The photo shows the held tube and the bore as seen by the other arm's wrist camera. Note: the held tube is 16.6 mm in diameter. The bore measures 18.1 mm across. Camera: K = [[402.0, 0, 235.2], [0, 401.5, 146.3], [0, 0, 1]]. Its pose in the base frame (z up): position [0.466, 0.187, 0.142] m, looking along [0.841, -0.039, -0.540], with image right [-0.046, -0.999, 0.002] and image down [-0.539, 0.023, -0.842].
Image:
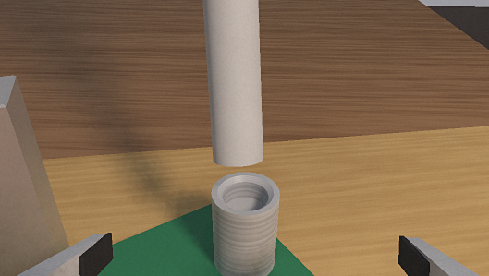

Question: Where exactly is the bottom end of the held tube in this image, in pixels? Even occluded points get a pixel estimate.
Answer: (238, 159)

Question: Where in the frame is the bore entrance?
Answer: (245, 192)

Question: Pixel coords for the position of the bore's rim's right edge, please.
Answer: (268, 192)

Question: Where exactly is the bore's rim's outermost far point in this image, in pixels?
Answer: (245, 178)

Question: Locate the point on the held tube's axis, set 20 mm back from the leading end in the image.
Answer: (235, 98)

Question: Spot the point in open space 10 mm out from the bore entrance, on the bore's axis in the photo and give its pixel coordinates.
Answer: (245, 171)

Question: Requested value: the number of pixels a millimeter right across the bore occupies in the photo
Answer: 2.6

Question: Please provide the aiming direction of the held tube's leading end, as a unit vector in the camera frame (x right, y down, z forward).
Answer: [0.05, 0.97, 0.26]

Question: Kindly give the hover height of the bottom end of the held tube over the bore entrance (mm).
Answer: 24

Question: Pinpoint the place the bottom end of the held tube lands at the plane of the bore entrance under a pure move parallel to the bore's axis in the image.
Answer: (237, 214)

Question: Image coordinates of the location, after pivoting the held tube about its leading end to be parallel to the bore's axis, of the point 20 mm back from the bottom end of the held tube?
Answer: (238, 104)

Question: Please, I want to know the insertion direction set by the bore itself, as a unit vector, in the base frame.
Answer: [0.00, 0.00, -1.00]

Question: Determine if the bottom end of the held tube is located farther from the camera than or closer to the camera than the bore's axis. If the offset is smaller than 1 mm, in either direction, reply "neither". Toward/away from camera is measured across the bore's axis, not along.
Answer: closer

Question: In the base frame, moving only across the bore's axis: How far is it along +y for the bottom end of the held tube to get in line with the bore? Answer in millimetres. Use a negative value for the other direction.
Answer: -4

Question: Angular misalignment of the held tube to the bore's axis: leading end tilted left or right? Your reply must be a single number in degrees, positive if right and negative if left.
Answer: 3

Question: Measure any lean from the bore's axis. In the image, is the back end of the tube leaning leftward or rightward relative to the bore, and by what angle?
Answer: Leftward, 3°

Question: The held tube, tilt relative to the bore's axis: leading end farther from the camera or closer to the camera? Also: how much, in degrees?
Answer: 18° closer

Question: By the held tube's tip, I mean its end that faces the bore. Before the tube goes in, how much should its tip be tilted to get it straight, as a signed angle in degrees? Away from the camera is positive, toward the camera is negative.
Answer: +18°

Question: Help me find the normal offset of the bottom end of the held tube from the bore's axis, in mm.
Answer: 13
